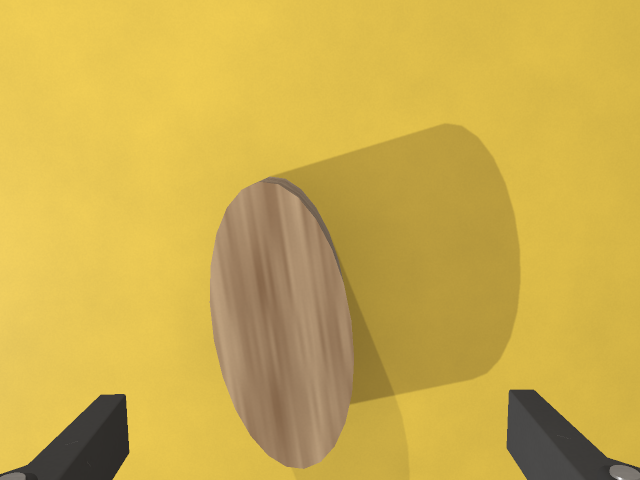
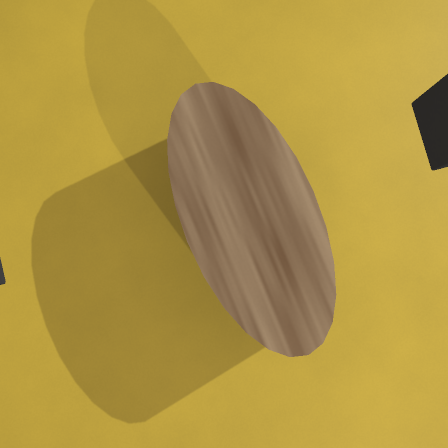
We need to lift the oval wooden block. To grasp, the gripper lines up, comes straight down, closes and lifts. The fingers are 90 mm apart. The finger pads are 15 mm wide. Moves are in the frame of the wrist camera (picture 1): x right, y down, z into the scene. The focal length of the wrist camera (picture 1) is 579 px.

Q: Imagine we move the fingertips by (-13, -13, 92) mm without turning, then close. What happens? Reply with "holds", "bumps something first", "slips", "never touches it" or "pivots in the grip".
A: holds

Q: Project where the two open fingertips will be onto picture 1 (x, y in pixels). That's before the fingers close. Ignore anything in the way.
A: (171, 316) and (398, 314)

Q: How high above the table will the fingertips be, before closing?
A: 17 mm
